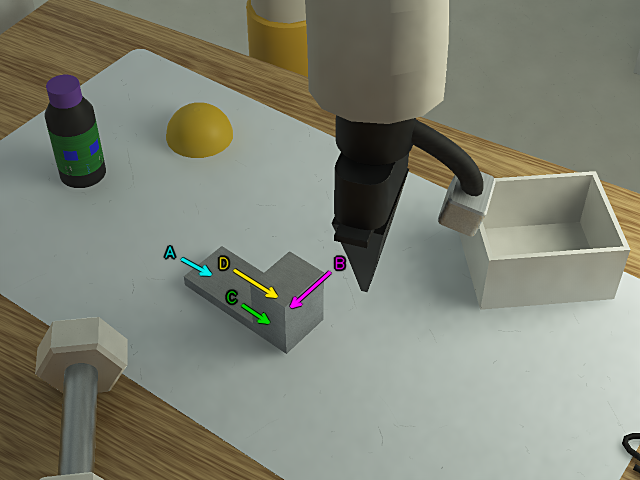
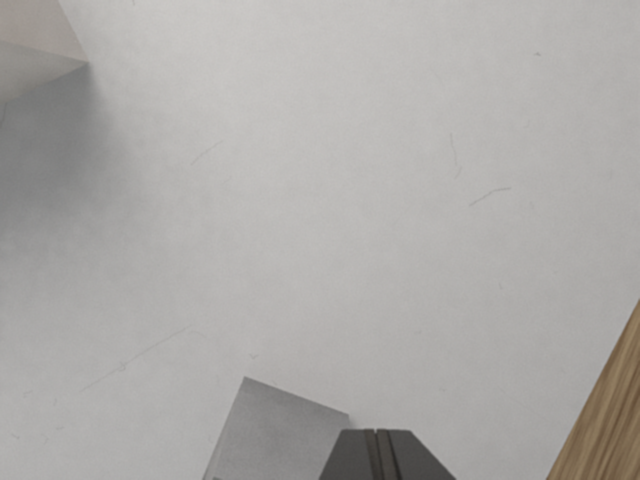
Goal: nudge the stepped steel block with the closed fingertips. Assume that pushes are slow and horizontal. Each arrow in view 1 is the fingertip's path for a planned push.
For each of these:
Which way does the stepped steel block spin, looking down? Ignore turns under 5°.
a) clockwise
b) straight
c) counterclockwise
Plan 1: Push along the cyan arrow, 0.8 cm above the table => b
